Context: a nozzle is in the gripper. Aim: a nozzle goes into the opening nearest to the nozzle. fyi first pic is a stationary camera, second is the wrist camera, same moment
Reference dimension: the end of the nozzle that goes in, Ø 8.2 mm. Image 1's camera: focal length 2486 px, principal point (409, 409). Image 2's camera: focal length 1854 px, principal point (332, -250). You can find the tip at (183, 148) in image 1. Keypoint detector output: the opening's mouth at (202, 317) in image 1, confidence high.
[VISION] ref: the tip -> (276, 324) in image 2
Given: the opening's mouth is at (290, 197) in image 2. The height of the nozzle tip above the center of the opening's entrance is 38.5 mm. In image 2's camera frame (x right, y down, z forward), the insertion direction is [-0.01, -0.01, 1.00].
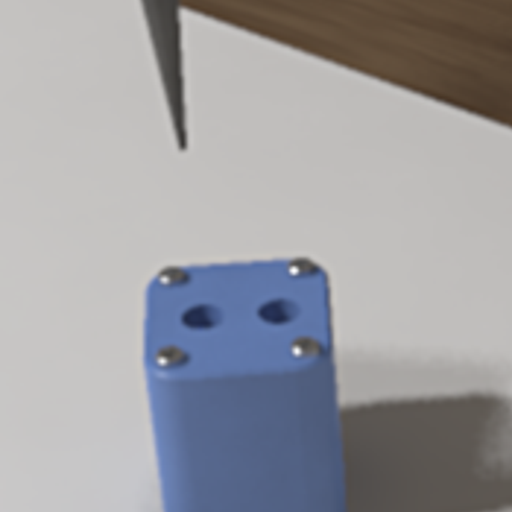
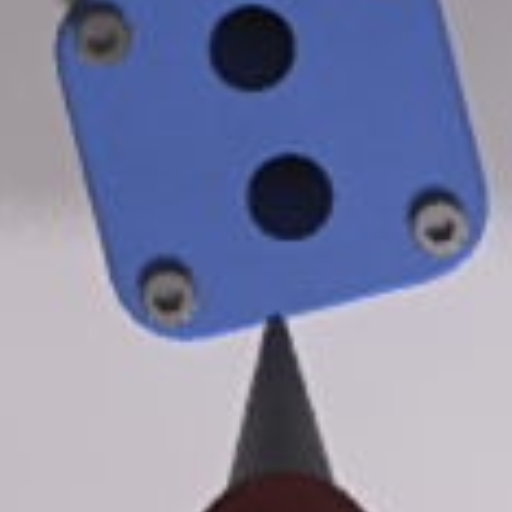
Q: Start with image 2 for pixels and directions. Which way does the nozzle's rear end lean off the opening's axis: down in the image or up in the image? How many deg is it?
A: down, 1 degree
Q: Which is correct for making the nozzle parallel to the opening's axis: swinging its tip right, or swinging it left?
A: right
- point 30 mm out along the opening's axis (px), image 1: (188, 188)
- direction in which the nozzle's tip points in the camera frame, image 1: [0.07, 0.77, 0.63]
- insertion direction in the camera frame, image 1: [0.04, 0.79, 0.61]
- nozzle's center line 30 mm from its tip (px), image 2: (280, 490)
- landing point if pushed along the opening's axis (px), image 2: (284, 199)
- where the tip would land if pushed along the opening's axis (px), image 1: (202, 315)
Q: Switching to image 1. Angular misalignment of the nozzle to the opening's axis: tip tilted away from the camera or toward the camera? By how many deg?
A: away, 1 degree
